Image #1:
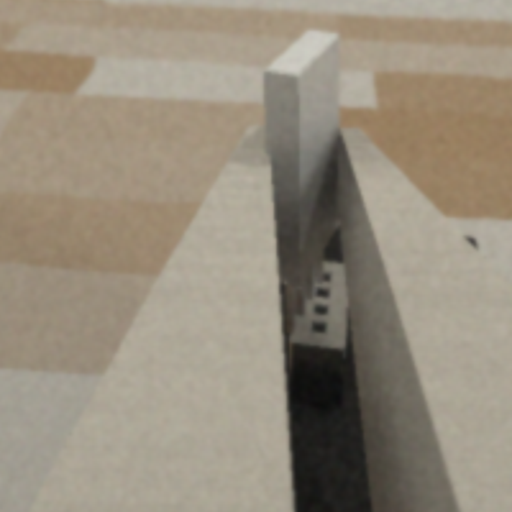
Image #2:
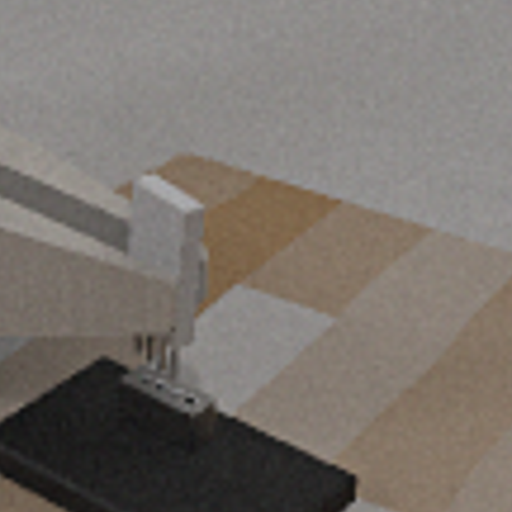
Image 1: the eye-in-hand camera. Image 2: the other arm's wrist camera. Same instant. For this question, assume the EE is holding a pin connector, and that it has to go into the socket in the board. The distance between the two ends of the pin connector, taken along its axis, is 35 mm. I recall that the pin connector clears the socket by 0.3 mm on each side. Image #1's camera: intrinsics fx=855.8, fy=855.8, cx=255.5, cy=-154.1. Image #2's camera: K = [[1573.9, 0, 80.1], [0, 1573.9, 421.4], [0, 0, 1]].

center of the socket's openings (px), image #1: (321, 300)
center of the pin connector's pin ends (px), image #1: (305, 304)
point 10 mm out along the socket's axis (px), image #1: (324, 233)
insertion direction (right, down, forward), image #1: [-0.03, 0.99, 0.14]
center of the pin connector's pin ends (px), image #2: (155, 365)
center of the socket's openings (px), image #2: (167, 389)
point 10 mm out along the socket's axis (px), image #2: (169, 343)
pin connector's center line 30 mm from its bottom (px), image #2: (166, 218)
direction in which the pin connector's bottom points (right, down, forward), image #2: [-0.04, 0.83, 0.55]
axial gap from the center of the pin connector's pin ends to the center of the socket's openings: 2.3 mm
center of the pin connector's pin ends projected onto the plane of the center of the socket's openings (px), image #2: (155, 375)
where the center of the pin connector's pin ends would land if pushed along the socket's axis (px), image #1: (304, 320)

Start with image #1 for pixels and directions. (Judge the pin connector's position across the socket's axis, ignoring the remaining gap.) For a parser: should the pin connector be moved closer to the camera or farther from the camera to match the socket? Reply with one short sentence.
It should be moved farther from the camera.

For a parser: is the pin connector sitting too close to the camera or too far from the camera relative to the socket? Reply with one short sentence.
It is too close to the camera.

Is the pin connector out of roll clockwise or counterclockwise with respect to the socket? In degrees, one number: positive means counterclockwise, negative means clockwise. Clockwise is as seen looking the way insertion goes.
-16

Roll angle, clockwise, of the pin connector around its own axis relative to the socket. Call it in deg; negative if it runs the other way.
16

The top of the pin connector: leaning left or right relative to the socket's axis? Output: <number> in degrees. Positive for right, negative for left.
-3

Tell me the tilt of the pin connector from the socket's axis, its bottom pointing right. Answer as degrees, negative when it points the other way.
3

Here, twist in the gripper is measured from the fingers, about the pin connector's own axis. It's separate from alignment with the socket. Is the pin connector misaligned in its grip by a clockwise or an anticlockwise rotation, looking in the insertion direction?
Clockwise

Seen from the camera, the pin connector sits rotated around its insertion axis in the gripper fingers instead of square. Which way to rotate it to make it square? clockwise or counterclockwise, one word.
counterclockwise

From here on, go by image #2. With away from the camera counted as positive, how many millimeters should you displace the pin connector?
-4.2 mm
